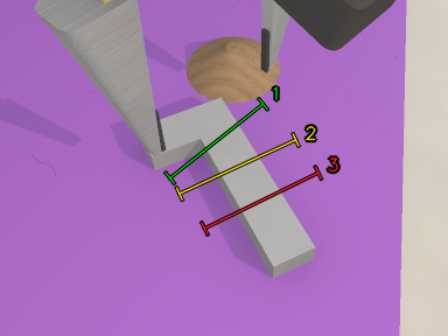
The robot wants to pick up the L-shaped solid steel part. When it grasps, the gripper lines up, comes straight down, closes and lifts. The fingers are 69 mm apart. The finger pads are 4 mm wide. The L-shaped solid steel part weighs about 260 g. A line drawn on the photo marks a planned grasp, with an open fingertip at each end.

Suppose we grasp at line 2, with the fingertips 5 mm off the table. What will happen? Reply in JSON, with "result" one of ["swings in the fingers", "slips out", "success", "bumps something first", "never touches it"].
{"result": "success"}
